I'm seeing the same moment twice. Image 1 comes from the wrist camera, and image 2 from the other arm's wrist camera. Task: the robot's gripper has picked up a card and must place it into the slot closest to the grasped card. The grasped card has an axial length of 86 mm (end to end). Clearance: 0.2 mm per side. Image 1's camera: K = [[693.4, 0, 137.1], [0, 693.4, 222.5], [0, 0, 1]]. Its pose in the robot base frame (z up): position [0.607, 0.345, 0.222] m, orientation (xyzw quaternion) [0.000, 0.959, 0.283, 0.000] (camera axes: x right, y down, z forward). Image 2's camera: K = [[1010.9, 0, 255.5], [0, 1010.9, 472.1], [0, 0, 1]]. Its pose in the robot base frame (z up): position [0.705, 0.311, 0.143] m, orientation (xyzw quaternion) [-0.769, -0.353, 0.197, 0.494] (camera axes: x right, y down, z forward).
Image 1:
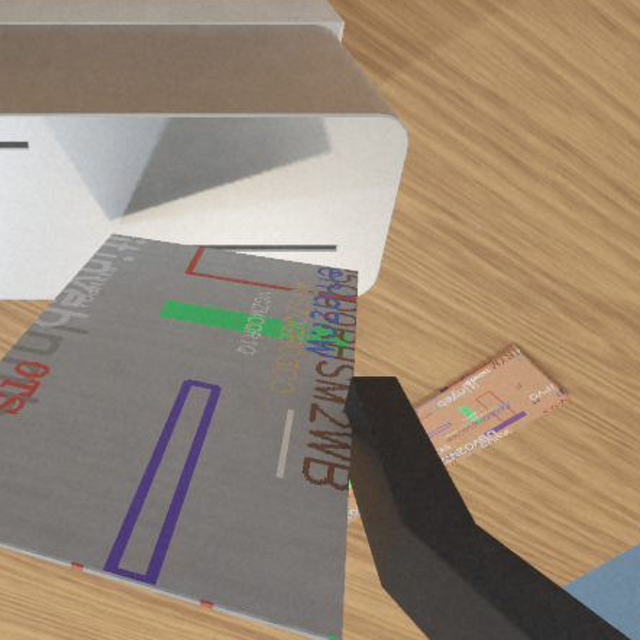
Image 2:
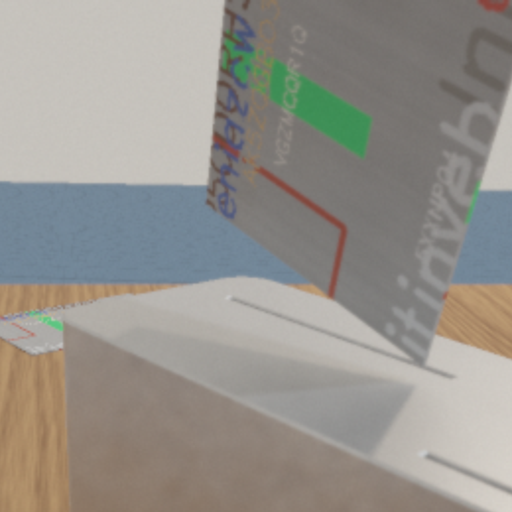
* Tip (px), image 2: (307, 279)
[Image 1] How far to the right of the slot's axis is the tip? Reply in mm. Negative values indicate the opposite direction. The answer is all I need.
1.7
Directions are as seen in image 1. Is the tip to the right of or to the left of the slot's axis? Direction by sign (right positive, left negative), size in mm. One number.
1.7
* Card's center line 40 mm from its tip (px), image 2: (350, 43)
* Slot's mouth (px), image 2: (329, 333)
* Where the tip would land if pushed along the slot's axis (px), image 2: (303, 338)
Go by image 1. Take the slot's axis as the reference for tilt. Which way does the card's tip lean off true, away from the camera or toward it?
Away
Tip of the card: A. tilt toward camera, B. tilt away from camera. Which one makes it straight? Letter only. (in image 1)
A
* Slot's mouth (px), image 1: (220, 248)
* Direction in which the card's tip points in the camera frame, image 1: [0.30, -0.36, 0.88]
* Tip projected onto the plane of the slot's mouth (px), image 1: (224, 226)
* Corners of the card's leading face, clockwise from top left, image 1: (118, 233), (351, 269), (350, 273), (118, 237)
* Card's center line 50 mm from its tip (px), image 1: (170, 382)
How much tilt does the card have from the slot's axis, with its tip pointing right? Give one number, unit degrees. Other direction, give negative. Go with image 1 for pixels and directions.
14.8
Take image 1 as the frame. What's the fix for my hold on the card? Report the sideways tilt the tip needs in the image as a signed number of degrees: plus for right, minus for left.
-14.8°
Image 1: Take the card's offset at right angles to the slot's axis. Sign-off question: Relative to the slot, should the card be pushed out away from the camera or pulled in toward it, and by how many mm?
Out away from the camera, 6.0 mm
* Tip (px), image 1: (229, 252)
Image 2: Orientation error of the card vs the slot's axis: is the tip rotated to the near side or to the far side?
Far side
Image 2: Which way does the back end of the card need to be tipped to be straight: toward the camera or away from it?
The back end needs to be tipped away from the camera.
